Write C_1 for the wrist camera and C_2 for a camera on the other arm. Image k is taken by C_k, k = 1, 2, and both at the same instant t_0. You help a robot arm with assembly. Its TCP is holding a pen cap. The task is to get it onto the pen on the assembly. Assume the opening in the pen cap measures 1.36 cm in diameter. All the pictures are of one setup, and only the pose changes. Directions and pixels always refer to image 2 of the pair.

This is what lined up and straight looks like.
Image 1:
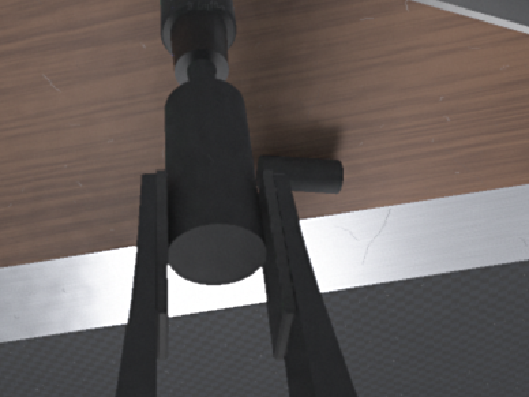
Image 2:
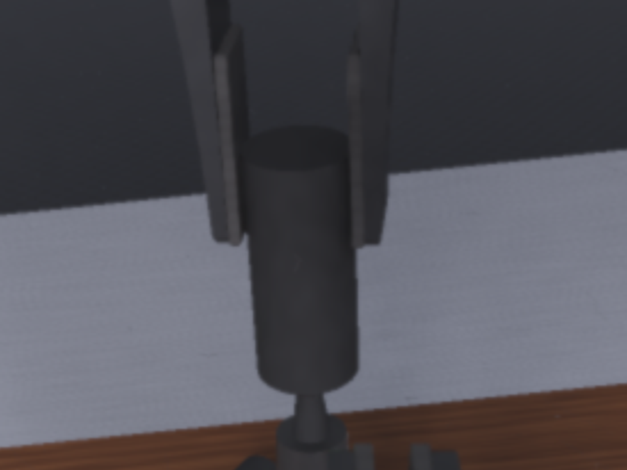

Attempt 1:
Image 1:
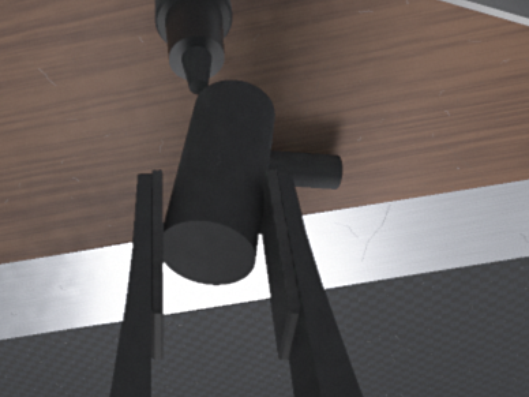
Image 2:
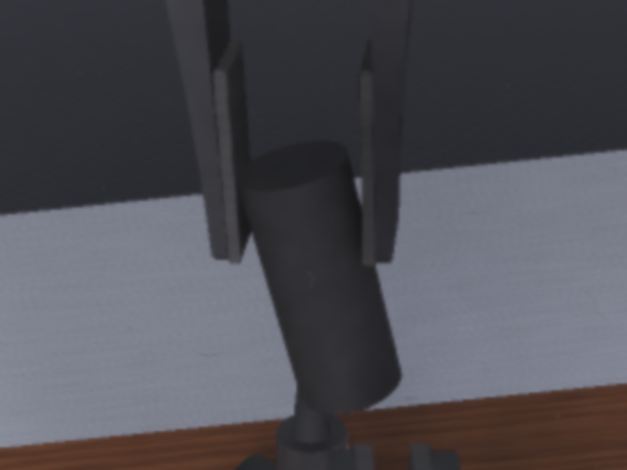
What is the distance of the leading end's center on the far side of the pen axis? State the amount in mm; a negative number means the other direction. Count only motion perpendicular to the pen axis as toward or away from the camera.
-4.9

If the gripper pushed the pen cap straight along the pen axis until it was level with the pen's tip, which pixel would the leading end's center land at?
(351, 399)

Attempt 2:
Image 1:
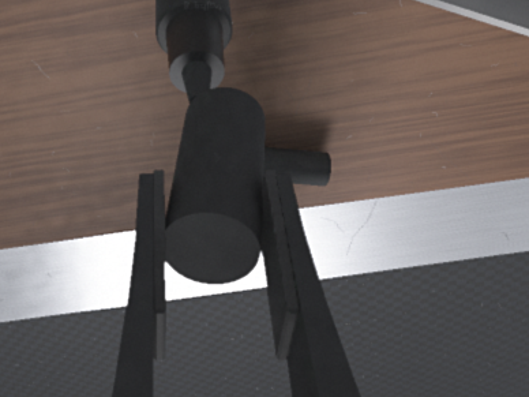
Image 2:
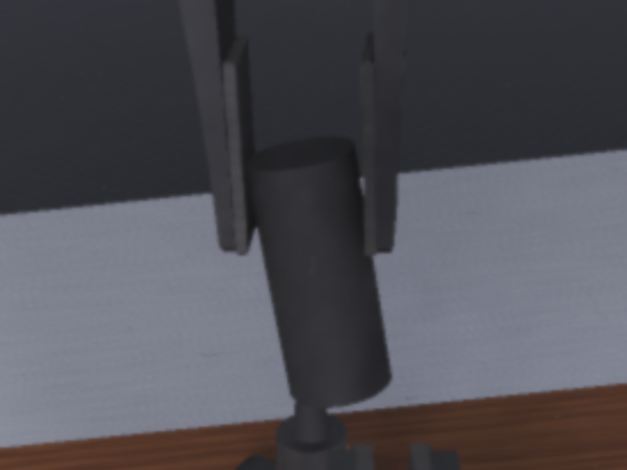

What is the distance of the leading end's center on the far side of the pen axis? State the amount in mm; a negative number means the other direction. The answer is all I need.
-3.6

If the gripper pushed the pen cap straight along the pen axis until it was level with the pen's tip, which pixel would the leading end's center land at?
(341, 395)

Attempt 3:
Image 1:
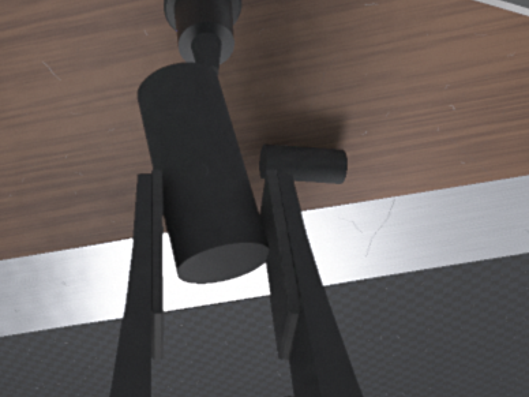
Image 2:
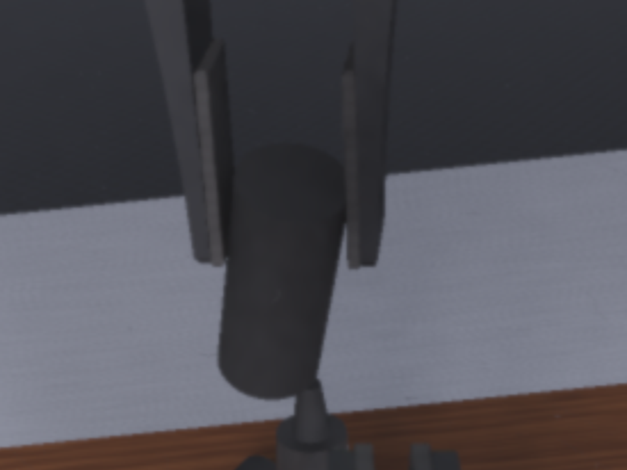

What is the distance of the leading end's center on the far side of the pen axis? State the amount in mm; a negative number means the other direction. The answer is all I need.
0.6

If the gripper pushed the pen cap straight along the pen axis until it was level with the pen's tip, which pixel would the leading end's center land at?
(269, 383)
